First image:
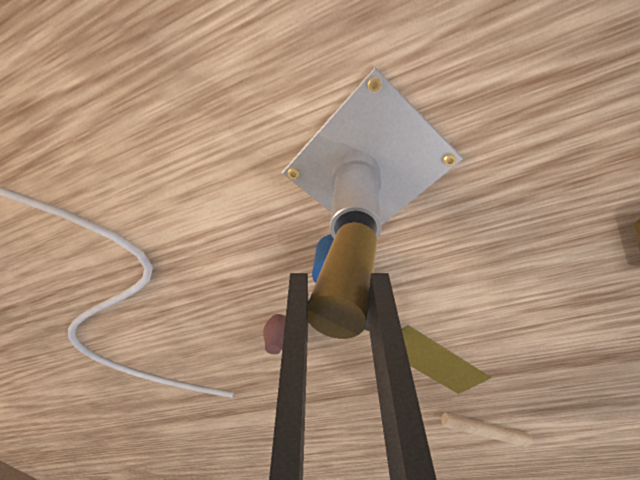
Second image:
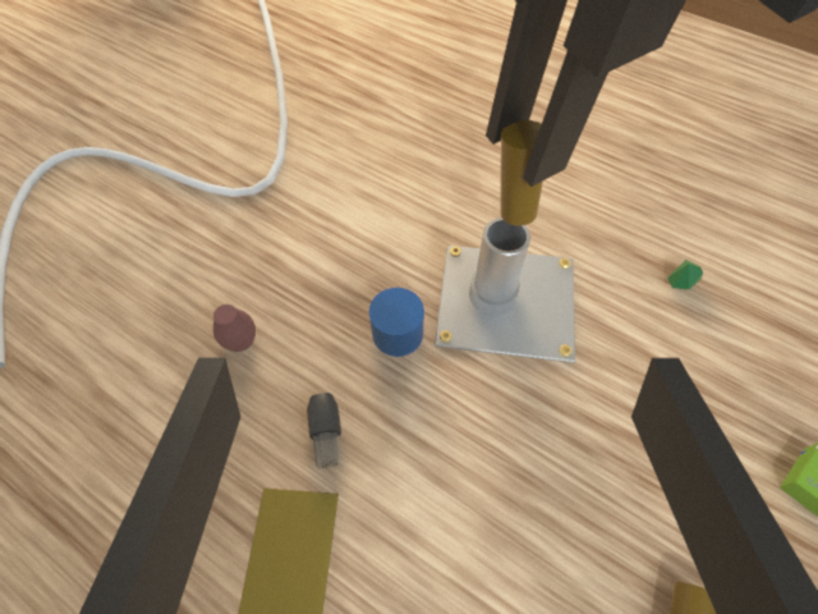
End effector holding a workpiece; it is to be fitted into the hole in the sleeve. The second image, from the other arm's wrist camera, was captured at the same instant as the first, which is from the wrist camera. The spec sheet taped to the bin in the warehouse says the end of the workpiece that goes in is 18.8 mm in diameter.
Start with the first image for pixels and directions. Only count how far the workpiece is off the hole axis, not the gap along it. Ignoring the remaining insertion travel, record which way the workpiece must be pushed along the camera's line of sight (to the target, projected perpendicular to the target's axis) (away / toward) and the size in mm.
Away, 4 mm
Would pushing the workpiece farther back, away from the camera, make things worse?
No
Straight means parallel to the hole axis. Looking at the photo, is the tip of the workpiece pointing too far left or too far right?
It's pointing too far right.
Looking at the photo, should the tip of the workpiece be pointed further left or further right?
It should be pointed further left.
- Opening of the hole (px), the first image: [355, 228]
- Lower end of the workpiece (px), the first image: [356, 240]
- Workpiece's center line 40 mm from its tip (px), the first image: [336, 311]
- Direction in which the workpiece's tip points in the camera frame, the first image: [0.24, -0.58, 0.78]
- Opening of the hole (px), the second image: [506, 235]
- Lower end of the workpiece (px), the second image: [518, 212]
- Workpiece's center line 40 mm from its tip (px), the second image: [525, 140]
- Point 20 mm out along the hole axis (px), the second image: [513, 208]
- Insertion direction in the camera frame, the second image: [0.01, 0.51, 0.86]
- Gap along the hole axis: 14 mm
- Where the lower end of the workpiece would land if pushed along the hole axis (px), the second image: [513, 231]
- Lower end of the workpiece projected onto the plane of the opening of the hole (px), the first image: [356, 221]
